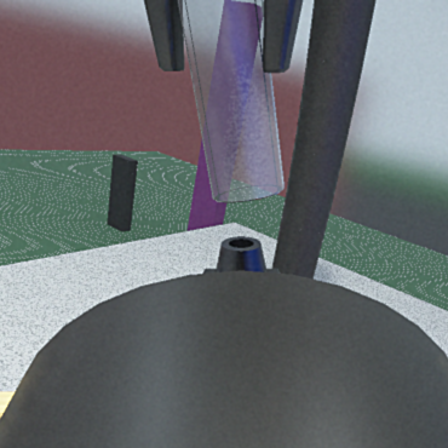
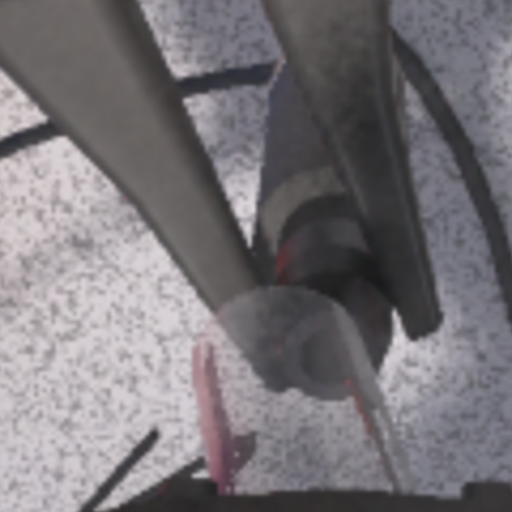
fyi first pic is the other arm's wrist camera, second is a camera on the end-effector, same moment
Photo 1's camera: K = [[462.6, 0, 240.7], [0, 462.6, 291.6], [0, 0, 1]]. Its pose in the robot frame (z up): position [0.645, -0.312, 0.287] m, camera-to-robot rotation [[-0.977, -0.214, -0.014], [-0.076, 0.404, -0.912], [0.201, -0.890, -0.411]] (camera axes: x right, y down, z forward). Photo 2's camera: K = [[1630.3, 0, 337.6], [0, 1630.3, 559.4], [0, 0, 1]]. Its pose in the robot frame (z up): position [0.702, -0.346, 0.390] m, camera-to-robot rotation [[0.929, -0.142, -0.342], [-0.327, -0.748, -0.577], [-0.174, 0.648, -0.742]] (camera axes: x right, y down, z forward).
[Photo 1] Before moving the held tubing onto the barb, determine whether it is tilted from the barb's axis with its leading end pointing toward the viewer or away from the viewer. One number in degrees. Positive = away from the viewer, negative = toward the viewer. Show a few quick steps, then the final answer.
If it were straight, the held tubing would be seen about 75° from end-on
It's seen about 78° from end-on
Its back end leans 78 - 75 = 3° away from the viewer, so its leading end points toward the viewer
=> -3

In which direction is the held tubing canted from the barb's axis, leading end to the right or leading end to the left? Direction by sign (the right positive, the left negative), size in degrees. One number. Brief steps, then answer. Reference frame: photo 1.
Leading end at (248, 193)
30 mm back along its center line: (227, 49)
If it were straight, that would be at (249, 47)
The difference has a component of 22.2 px to the left
At about 4.89 px/mm, that's 22.2 / 4.89 = 4.5 mm
Its back end leans asin(4.5 / 30) = 9° that way, so its leading end points to the right
=> 9

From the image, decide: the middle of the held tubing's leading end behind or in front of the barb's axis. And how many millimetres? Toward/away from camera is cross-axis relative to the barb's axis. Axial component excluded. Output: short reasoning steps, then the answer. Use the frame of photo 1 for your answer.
Photo 1: leading end at (248, 193), barb at (241, 243)
Photo 2: leading end at (278, 365), barb at (331, 357)
Let g be the gap along the axis, d the offset away from photo 1's camera, and s the offset to the right in photo 1
s ≈ 1.8 mm
In photo 1 it looks 11.6 mm out along the axis: 0.93 g + 0.36 d = 11.6
In photo 2 it looks 0.9 mm out along the axis: 0.45 g + 0.81 d + 0.37 s = 0.9
Solving: g = 15.7 mm, d = -8.5 mm
=> In front, 8.5 mm
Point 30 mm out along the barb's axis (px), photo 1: (241, 123)
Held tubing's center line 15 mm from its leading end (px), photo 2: (299, 442)
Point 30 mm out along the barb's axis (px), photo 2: (328, 508)
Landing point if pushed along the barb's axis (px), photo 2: (284, 295)
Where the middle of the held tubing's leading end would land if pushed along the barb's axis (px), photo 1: (248, 255)
